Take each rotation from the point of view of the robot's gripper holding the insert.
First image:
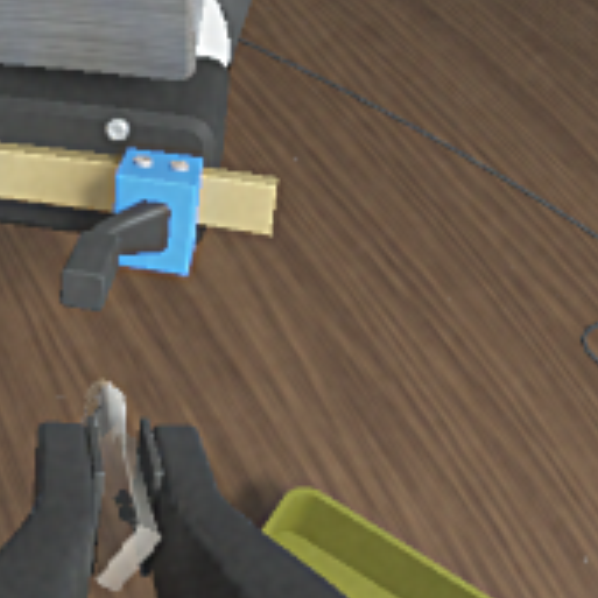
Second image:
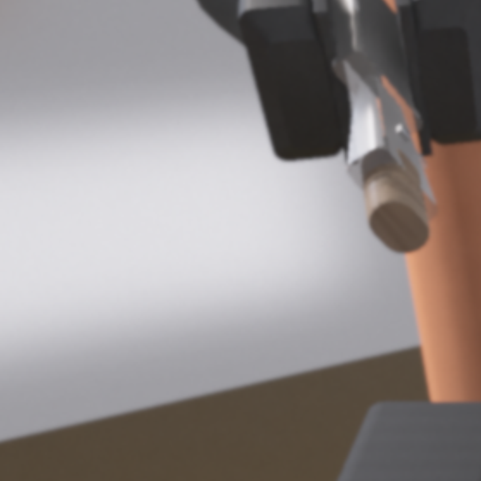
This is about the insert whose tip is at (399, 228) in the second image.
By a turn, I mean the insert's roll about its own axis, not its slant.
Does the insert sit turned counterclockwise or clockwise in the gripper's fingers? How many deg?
clockwise, 29.1°
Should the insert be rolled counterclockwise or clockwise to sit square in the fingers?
counterclockwise
